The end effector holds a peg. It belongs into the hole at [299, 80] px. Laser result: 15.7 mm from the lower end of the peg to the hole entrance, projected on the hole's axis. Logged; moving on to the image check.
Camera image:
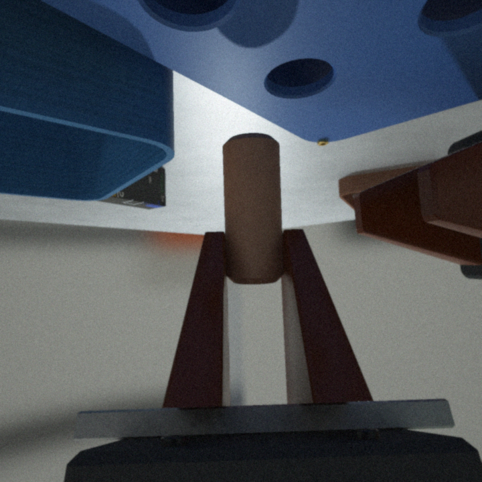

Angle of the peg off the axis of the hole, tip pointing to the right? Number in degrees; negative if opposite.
1
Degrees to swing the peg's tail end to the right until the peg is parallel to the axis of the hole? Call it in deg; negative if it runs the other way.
1
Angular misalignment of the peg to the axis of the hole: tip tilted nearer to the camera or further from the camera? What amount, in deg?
5° nearer
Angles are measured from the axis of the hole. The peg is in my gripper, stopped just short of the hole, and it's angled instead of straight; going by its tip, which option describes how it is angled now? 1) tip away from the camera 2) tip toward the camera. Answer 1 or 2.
2
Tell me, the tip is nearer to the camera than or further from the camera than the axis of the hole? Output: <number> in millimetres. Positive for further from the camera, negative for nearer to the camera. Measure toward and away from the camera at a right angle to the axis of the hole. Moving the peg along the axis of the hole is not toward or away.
1.8
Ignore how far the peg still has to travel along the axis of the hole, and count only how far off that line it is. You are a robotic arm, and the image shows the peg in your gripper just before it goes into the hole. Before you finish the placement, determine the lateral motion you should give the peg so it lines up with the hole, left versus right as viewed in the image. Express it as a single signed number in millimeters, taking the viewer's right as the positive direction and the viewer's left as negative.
+15.0 mm
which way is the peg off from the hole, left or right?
left
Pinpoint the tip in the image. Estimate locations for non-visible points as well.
[250, 139]
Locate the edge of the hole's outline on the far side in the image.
[297, 97]
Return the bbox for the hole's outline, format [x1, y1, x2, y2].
[266, 60, 333, 97]
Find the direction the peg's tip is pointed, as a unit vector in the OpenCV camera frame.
[-0.03, -1.00, 0.00]
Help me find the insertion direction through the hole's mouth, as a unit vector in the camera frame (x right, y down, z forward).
[-0.03, -1.00, 0.08]
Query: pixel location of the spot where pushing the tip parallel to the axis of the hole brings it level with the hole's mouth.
[248, 88]
